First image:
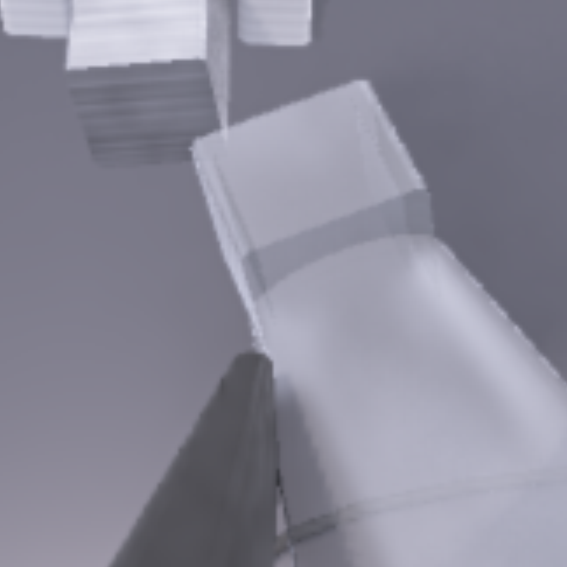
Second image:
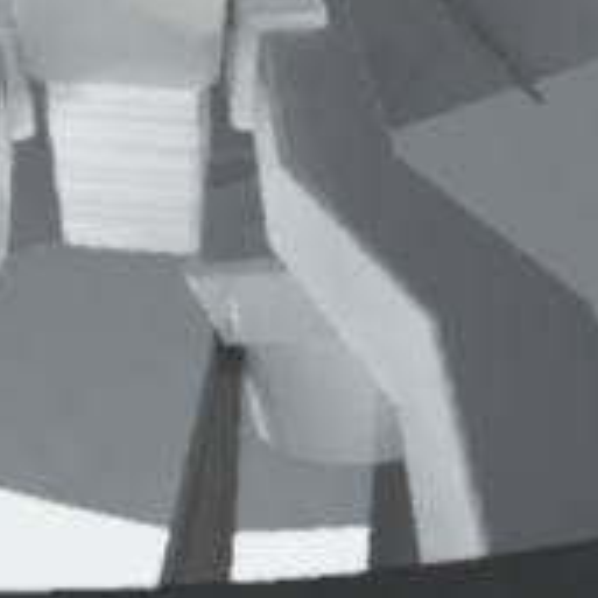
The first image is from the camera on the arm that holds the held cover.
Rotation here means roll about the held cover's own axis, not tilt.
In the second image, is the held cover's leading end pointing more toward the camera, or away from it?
toward
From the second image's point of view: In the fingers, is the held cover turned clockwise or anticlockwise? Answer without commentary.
clockwise
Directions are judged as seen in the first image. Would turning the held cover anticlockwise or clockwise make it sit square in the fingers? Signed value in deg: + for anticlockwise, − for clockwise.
-6
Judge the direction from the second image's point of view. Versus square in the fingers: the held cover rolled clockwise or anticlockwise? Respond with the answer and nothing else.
clockwise
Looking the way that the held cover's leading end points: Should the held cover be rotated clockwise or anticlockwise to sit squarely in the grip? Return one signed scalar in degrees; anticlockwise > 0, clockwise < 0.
-6
